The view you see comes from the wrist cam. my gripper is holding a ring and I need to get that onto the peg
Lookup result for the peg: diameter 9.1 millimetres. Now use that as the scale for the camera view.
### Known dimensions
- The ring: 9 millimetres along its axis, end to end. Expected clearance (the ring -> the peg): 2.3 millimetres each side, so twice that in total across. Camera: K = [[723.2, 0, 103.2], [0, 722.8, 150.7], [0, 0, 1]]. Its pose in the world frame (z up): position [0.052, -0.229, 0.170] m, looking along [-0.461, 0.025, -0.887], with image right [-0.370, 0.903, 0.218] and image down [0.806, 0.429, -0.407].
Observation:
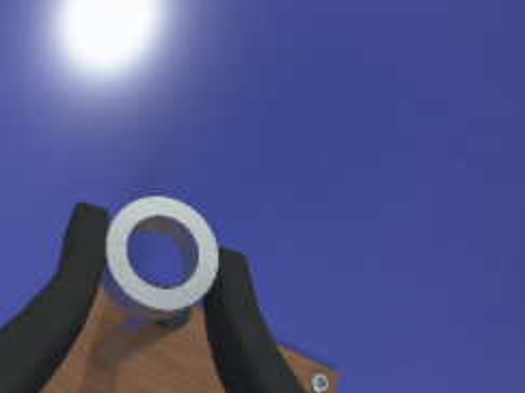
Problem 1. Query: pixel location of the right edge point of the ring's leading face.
(201, 268)
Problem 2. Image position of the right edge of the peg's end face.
(191, 308)
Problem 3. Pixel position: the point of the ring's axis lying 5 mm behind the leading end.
(156, 257)
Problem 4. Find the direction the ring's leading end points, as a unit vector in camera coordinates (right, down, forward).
[-0.22, 0.41, 0.89]
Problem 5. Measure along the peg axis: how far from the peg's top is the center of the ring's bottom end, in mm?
11.1 mm
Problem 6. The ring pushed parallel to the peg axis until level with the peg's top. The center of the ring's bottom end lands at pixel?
(134, 279)
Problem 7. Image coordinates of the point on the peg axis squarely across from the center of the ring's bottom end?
(188, 294)
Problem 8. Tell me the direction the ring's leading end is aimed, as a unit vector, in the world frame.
[0.00, 0.00, -1.00]
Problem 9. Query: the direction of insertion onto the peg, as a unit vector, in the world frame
[0.00, 0.00, -1.00]
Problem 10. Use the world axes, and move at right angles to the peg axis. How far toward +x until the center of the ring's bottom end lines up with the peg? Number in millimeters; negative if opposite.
2.1
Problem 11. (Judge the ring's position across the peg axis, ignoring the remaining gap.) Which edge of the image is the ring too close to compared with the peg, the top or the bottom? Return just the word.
top
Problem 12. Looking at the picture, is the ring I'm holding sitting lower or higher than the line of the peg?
higher
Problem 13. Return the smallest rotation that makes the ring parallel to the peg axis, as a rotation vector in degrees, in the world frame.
[0, 0, 0]
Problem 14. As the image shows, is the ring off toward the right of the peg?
No
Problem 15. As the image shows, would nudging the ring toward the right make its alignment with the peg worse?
No
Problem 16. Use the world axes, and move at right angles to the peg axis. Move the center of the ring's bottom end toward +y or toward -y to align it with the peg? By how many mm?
+y, 9.0 mm
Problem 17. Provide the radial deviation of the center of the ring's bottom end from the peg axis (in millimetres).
9.2 mm
